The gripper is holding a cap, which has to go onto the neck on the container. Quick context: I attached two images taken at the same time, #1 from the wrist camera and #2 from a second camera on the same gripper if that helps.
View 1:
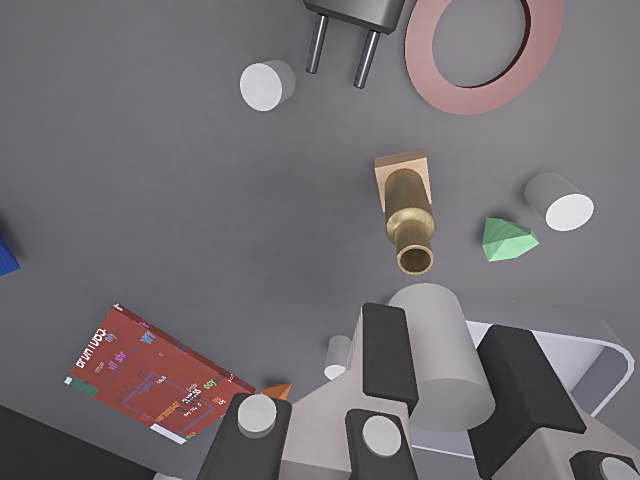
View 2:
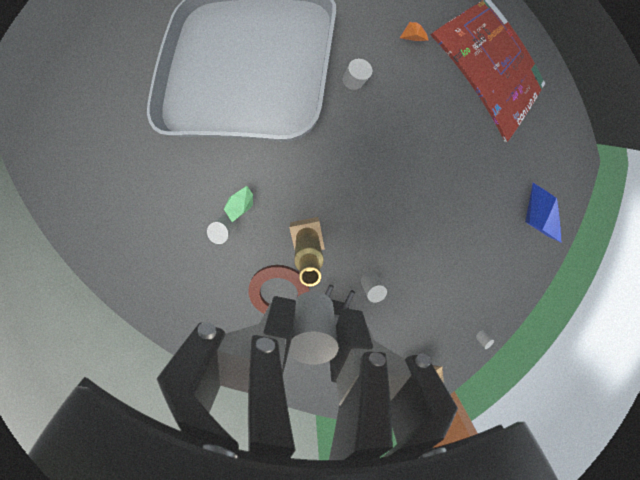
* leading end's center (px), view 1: [422, 309]
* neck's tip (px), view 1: [415, 260]
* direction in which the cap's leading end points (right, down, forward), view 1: [0.11, -0.53, 0.84]
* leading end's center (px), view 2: [313, 307]
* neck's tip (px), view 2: [310, 277]
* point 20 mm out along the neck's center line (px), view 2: [312, 300]
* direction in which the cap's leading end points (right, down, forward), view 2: [0.00, -0.28, 0.96]
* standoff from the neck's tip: 22.0 mm
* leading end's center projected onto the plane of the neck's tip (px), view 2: [311, 280]
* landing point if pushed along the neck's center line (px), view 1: [414, 255]
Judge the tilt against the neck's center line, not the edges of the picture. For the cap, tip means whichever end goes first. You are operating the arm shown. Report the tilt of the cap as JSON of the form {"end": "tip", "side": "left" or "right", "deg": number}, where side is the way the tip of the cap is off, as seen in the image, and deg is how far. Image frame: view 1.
{"end": "tip", "side": "left", "deg": 3}
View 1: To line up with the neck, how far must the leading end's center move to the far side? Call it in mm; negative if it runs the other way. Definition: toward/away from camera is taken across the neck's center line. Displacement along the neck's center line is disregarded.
+1.9
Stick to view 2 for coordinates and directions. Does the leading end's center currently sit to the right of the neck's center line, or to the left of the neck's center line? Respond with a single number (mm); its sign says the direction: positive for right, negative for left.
+0.3
